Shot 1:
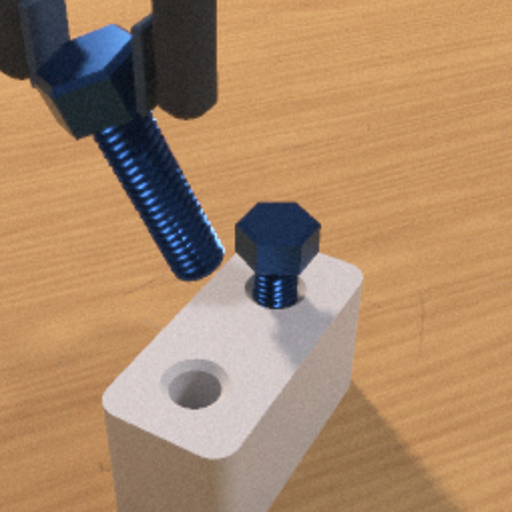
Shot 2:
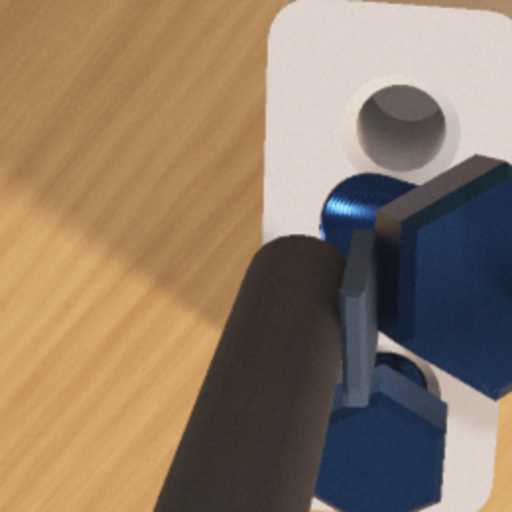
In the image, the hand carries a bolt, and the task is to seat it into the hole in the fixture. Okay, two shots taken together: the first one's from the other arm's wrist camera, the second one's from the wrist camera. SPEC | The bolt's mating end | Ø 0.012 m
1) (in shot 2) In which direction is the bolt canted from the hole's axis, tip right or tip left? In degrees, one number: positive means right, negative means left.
-14.9

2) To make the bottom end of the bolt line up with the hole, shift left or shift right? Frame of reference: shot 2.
Right

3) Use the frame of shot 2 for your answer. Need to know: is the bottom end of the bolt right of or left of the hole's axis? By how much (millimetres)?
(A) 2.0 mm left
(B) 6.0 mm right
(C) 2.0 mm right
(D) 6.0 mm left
A

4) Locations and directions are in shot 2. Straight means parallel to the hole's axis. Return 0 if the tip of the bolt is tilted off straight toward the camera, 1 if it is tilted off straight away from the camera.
1

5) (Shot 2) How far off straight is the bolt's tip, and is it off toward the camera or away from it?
15.9°, away from the camera

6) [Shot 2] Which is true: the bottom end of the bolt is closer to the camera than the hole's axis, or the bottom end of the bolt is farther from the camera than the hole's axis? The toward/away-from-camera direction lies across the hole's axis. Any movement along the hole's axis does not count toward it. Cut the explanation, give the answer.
Farther
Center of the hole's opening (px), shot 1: (194, 383)
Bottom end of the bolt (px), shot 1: (199, 262)
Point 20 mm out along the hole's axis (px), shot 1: (192, 320)
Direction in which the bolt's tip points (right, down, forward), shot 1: [0.37, 0.69, 0.63]
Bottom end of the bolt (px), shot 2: (367, 220)
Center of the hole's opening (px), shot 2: (400, 132)
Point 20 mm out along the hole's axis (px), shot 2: (392, 175)
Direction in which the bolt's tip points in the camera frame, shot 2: [-0.29, -0.16, 0.94]
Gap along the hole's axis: 36.9 mm
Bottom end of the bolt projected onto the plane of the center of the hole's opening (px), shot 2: (385, 134)
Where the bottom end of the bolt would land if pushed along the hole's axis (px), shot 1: (203, 385)

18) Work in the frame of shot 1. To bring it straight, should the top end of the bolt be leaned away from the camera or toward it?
Lean it 1.9 degrees away from the camera.

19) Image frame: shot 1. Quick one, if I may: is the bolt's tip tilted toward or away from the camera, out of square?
Away
